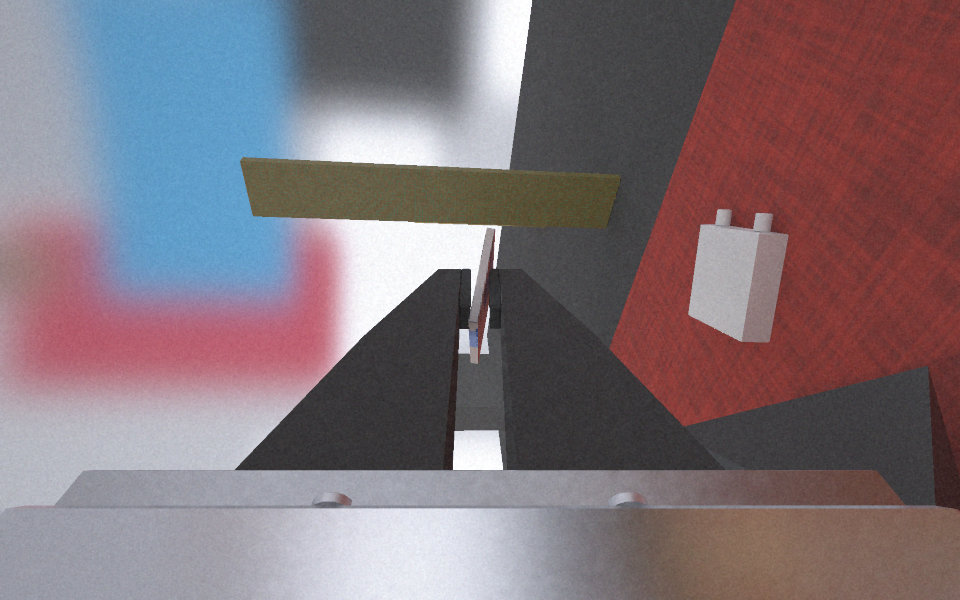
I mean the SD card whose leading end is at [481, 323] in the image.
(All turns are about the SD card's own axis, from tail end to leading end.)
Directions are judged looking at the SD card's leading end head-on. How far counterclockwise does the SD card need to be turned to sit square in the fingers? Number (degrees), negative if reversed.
-10
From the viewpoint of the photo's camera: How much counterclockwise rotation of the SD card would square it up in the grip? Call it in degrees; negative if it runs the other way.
10
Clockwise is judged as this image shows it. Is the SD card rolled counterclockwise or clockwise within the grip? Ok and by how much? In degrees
clockwise, 10 degrees
